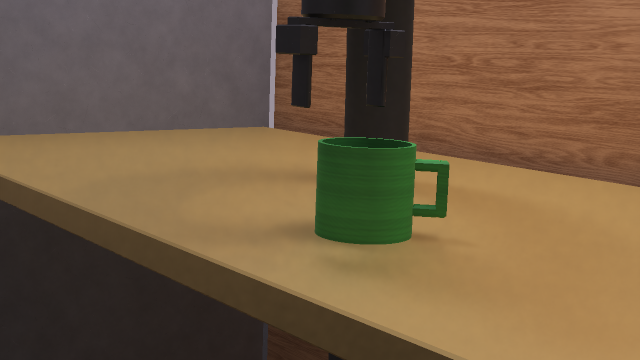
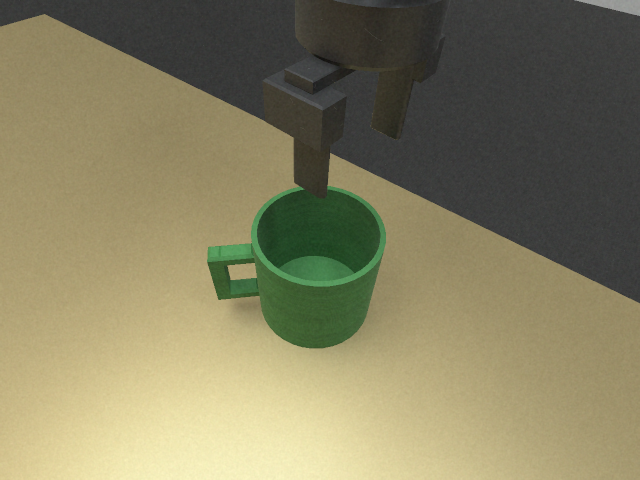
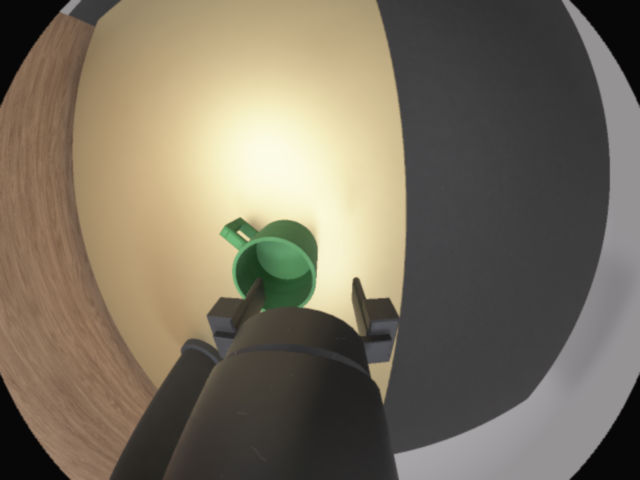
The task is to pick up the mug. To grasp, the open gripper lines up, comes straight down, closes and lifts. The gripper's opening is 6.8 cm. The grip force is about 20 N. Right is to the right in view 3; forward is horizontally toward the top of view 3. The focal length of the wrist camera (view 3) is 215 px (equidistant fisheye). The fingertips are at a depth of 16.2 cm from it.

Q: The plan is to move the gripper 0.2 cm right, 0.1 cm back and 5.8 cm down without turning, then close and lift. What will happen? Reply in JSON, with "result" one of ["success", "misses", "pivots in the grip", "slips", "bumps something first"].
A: {"result": "success"}
